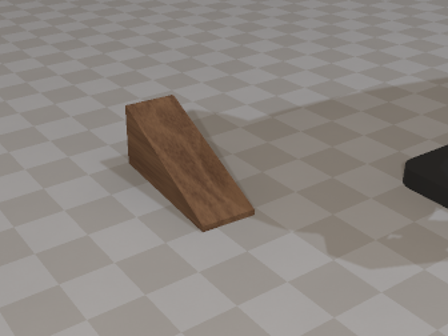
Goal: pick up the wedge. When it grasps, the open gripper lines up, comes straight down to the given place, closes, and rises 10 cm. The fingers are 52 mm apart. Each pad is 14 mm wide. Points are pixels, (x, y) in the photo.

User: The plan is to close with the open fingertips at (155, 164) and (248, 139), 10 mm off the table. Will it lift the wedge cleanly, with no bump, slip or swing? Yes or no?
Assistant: No
